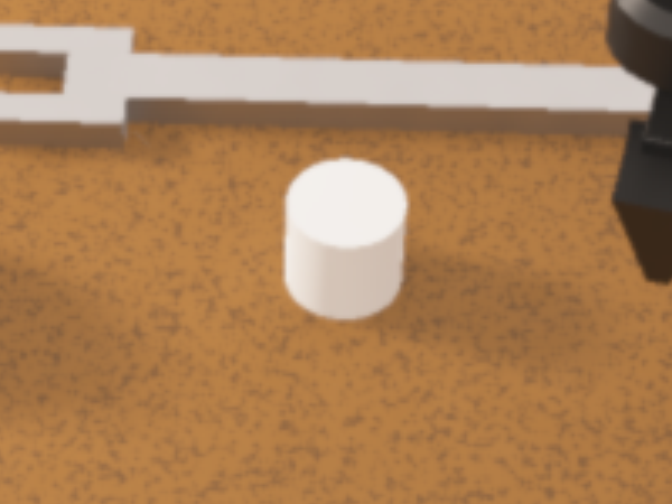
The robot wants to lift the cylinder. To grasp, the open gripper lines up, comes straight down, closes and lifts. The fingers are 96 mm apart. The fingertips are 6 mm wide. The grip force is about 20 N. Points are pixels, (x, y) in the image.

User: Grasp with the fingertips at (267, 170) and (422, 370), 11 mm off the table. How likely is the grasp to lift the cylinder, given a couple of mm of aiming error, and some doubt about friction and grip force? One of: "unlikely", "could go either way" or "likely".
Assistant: likely
